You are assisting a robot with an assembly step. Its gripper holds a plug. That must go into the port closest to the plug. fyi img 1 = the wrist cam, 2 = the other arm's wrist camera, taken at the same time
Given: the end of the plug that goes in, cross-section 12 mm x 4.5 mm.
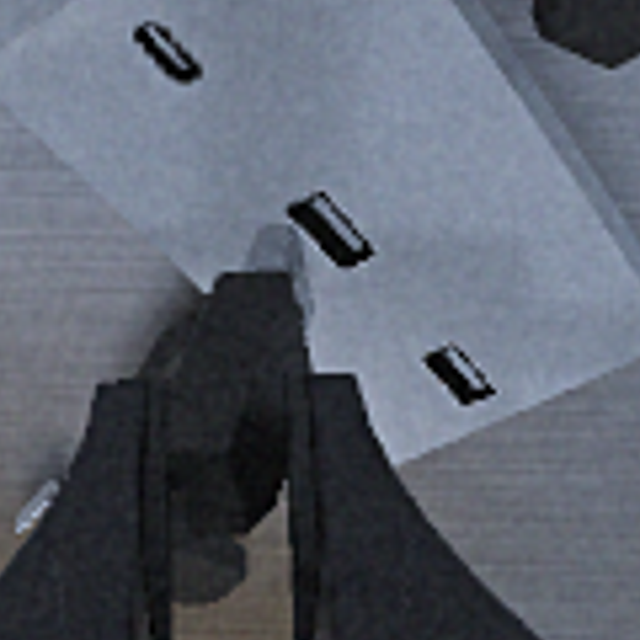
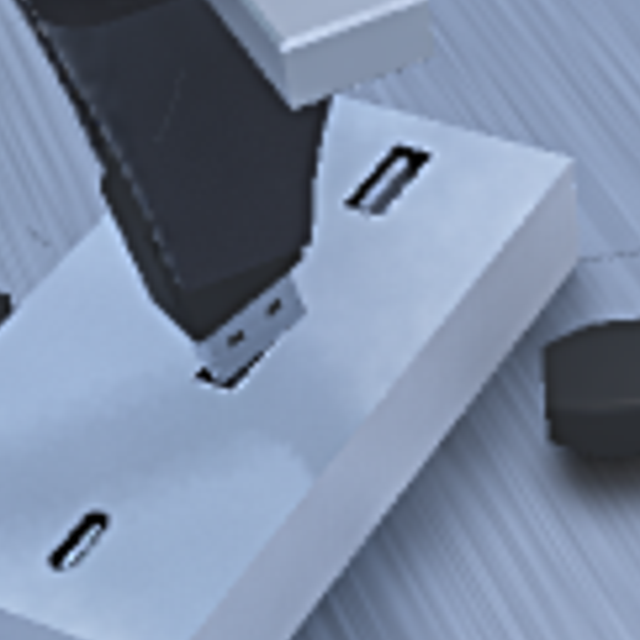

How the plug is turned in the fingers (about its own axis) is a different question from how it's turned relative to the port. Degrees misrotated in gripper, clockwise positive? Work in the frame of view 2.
-12°
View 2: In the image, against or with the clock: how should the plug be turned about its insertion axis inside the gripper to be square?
with the clock
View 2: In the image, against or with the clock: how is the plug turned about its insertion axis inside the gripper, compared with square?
against the clock
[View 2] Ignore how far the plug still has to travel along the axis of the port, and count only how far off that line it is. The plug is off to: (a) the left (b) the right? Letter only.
b
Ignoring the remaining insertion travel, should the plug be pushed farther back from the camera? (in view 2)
Yes.
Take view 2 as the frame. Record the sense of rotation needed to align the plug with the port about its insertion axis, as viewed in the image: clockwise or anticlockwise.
anticlockwise
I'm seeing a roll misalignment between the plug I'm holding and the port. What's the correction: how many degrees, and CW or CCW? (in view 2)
21° CCW
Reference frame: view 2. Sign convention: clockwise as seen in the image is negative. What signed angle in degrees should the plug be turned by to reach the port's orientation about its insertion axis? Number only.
21
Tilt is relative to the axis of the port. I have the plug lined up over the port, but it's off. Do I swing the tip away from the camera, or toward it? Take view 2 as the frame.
Toward the camera.
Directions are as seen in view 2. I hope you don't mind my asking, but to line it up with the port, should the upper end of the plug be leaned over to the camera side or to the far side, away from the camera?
Far side
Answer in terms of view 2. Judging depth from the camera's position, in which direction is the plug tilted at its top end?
Toward the camera's position
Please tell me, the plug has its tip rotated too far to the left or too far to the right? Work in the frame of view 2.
Too far to the right.
